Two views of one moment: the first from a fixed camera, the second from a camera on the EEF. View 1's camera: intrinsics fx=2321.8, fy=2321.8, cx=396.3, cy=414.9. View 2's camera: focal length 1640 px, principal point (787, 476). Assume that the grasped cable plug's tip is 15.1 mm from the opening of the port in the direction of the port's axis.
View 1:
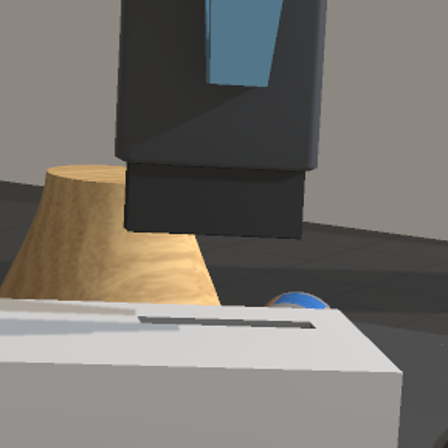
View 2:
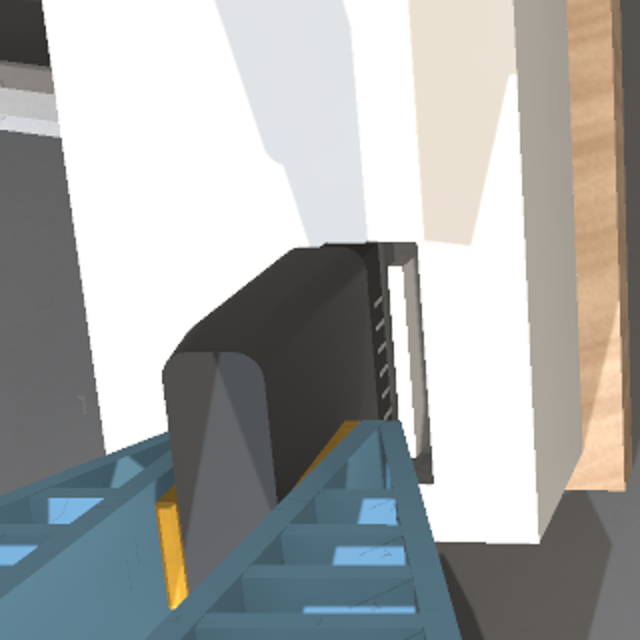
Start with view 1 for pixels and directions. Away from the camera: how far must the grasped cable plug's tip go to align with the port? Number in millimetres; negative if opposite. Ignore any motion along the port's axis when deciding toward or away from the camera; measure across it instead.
0.4
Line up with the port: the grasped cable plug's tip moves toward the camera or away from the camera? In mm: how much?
away, 0.4 mm
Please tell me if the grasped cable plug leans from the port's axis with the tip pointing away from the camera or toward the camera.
toward
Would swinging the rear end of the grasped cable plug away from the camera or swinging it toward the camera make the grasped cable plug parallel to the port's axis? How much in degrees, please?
toward, 3.0 degrees
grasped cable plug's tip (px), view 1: (212, 234)
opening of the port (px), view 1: (226, 322)
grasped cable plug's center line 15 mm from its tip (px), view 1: (217, 144)
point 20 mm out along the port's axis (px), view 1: (233, 206)
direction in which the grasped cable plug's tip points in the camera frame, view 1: [-0.06, 0.98, 0.17]
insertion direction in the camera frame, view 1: [-0.07, 0.97, 0.22]
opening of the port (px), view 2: (400, 366)
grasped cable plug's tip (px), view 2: (363, 375)
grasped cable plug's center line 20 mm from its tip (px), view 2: (316, 433)
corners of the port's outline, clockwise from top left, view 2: (365, 241), (417, 242), (434, 484), (384, 483)
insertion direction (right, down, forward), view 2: [0.04, -0.34, 0.94]
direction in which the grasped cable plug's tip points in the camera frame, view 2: [-0.01, -0.34, 0.94]
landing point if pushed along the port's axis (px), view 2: (399, 339)
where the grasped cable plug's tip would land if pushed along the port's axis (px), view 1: (207, 321)
